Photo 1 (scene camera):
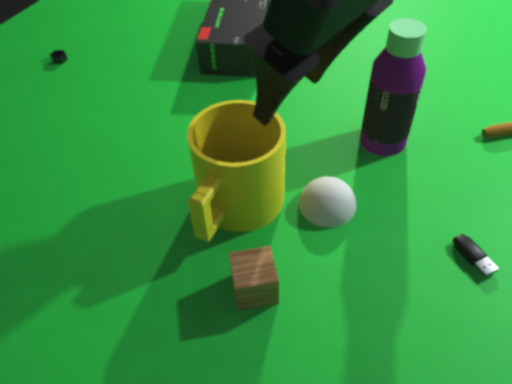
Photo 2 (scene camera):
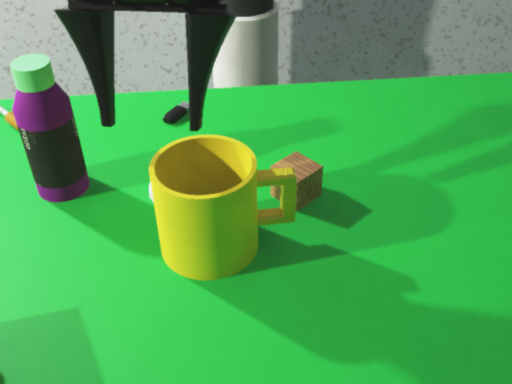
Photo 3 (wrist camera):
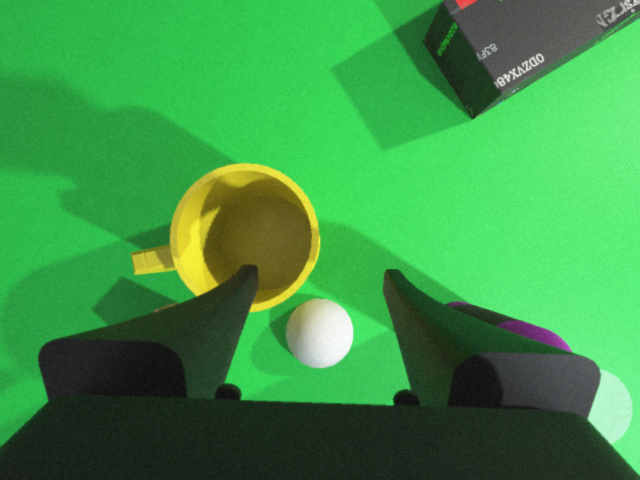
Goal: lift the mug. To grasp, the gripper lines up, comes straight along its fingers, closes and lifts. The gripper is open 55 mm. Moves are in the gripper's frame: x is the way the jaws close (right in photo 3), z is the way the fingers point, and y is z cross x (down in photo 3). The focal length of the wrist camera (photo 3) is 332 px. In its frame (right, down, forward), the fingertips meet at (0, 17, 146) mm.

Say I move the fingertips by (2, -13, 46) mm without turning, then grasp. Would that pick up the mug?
Yes.

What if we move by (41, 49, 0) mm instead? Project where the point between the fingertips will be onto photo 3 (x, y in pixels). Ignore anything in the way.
(402, 375)

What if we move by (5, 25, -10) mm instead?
(329, 341)

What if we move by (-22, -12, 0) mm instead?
(271, 251)

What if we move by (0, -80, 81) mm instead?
(326, 100)
